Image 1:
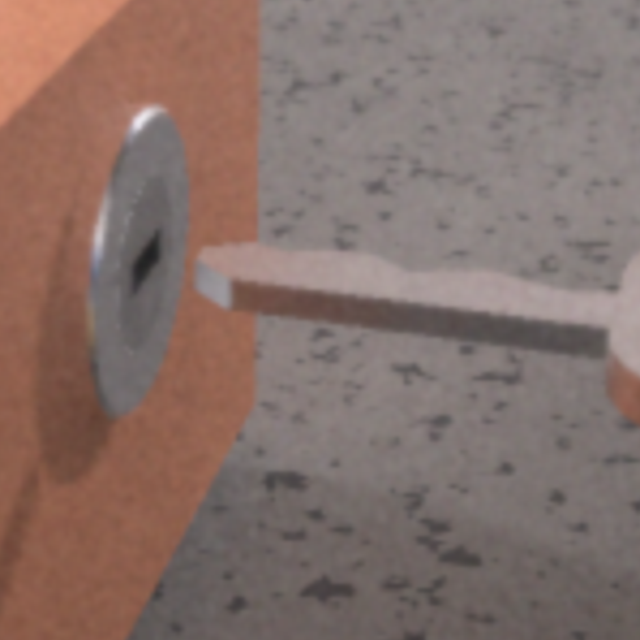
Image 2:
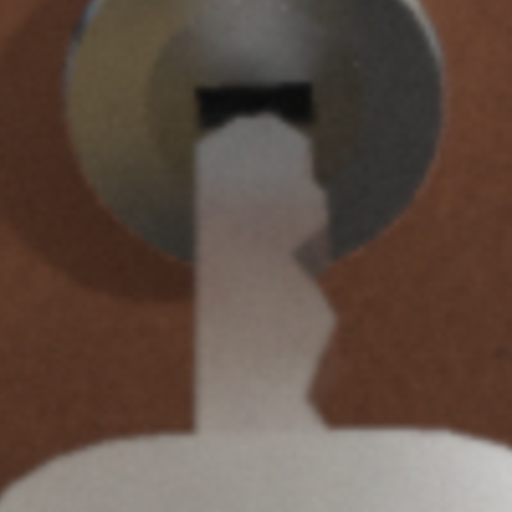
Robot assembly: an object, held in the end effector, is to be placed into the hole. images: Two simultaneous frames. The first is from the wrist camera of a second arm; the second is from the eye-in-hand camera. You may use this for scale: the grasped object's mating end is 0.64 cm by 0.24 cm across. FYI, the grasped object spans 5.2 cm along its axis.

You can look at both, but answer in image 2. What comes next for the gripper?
It's lined up and straight, so slide it straight in.
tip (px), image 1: [200, 268]
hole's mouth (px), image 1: [145, 262]
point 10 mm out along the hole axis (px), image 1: [283, 280]
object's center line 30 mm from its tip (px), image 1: [630, 324]
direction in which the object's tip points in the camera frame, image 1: [-0.97, -0.11, 0.20]
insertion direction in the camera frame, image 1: [-0.97, -0.11, 0.19]
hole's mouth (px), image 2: [254, 105]
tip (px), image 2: [257, 136]
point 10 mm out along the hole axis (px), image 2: [261, 192]
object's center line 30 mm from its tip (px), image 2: [280, 488]
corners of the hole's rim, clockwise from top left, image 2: [194, 86], [312, 81], [314, 124], [197, 129]
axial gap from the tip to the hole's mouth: 4.0 mm
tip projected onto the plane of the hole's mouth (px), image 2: [254, 104]
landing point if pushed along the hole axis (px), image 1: [145, 261]
